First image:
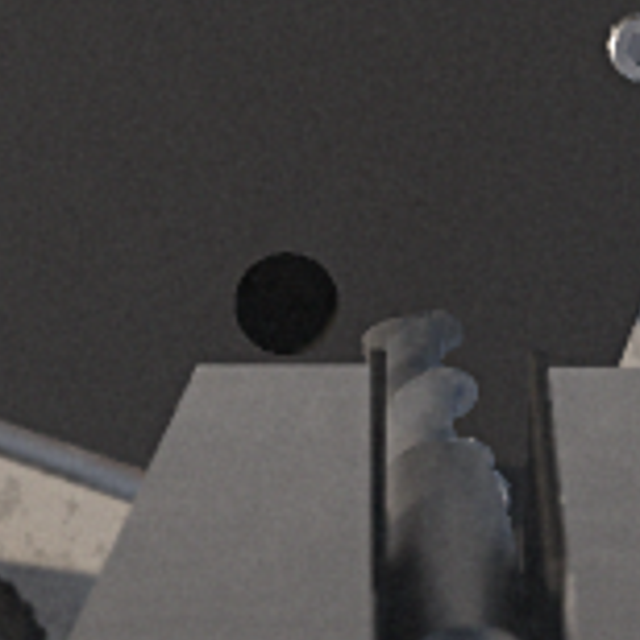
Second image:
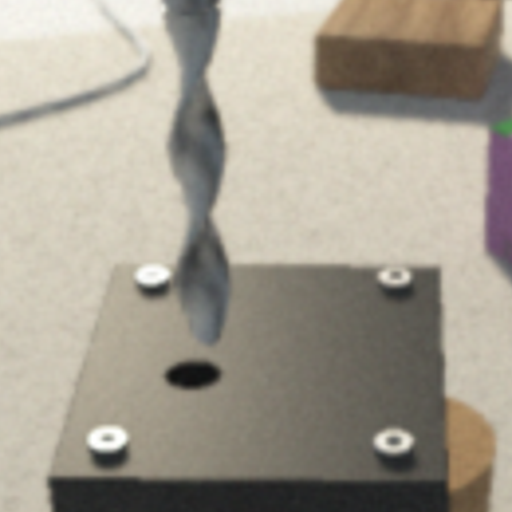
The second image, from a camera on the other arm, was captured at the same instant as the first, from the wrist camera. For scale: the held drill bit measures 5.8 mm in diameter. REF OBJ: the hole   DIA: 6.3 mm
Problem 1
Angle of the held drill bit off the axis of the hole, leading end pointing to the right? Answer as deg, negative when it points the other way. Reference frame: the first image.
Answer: -1
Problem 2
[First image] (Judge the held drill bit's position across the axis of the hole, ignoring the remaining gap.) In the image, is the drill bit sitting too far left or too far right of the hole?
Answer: Right
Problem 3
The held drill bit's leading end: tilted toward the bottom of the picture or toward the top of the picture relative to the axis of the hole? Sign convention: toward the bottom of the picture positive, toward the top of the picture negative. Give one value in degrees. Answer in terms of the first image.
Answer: 0
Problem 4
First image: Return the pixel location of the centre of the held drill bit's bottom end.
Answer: [413, 337]
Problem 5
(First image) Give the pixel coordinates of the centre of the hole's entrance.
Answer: [286, 304]
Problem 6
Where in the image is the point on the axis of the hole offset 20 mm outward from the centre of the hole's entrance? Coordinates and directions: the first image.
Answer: [278, 378]
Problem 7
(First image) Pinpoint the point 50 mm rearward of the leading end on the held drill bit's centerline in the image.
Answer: [453, 596]
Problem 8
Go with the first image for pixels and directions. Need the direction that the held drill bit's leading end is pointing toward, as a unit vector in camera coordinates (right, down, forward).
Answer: [-0.01, -0.08, 1.00]
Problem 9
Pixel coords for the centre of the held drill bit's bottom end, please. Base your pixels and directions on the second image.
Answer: [204, 332]
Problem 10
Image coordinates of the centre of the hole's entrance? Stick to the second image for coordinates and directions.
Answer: [193, 374]
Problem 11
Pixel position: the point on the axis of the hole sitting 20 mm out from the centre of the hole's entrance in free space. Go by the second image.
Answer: [183, 207]
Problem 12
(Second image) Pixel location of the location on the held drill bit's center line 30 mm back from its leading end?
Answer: [192, 57]
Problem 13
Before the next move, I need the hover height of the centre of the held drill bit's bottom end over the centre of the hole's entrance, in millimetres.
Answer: 9.3 mm
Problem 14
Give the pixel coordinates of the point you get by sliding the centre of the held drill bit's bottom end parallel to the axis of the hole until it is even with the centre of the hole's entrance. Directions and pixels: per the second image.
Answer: [208, 409]
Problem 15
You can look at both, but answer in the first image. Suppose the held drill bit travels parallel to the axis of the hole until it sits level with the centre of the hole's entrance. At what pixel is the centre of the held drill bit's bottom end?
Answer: [410, 305]
